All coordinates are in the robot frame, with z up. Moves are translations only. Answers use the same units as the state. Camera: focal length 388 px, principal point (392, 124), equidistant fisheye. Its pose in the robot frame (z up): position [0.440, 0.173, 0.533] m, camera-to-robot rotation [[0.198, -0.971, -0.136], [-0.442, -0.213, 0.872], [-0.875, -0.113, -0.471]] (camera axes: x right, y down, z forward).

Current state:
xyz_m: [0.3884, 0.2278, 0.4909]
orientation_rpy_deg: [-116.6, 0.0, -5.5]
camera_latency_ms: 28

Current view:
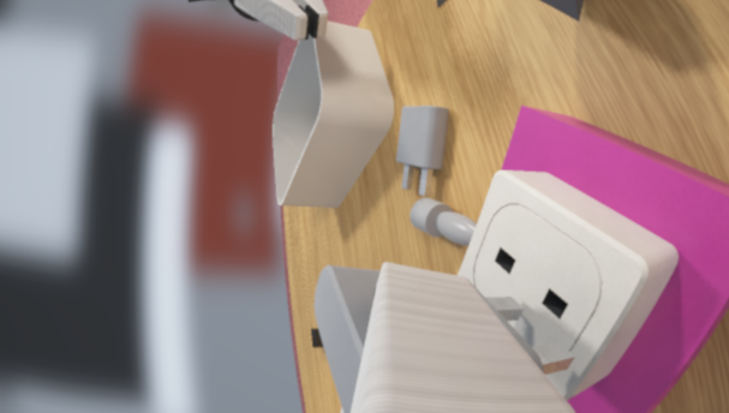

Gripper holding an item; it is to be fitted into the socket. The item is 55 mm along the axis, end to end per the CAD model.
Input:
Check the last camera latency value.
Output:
28 ms
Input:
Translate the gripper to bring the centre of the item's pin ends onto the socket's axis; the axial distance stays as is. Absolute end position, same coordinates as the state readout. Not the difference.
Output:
[0.3964, 0.2401, 0.4909]
